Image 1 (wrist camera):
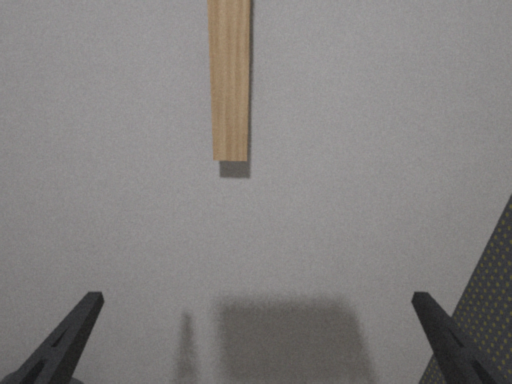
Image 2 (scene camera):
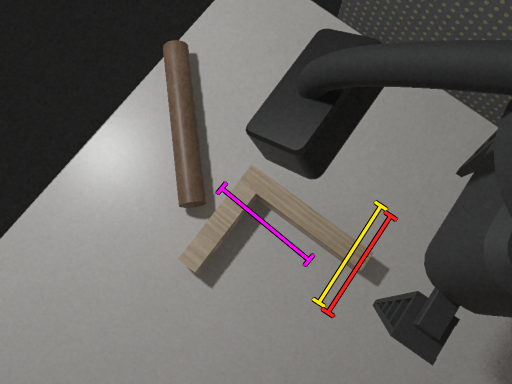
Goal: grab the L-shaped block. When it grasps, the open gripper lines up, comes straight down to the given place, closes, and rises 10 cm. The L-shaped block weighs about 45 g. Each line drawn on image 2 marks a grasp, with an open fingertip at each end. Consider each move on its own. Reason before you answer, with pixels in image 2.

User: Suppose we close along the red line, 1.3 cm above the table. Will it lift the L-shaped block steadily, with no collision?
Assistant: Open fingertips: (327, 312) and (390, 215)
Way in: clear.
The fingers overlap it by 0.8 cm from their tips.
Width at the pads: 1.7 cm
Once gripped, the pads press on it head-on.
Weight: about 45 g
Center of mass: (269, 222), 8.0 cm horizontally from the middle of where it's gripped
The pads can hold that.
Answer: Yes

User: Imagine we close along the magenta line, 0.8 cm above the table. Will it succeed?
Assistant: Open fingertips: (221, 188) and (309, 260)
Way in: clear.
The fingers overlap it by 1.4 cm from their tips.
Width at the pads: 1.7 cm
Once gripped, the pads press on it head-on.
Weight: about 45 g
Center of mass: (269, 222), 3.1 cm horizontally from the middle of where it's gripped
The pads can hold that.
Answer: Yes
